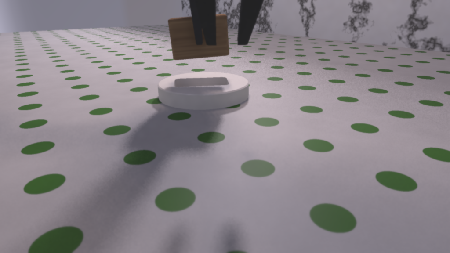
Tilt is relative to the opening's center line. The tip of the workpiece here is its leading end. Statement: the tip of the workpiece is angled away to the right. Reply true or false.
true
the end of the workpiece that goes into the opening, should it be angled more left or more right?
left
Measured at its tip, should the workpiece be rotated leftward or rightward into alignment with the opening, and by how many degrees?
Leftward, 4°
